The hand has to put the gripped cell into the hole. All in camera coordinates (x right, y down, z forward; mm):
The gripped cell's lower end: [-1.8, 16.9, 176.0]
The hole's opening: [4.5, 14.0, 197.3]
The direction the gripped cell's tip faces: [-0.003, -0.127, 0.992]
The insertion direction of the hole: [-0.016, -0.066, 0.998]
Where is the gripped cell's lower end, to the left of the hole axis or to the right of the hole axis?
Left
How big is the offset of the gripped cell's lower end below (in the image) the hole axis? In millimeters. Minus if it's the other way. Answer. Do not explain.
1.5
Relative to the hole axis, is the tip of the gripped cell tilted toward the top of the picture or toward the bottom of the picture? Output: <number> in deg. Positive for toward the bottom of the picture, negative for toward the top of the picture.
-3.5
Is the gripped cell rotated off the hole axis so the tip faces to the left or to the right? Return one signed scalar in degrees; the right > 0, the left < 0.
0.7
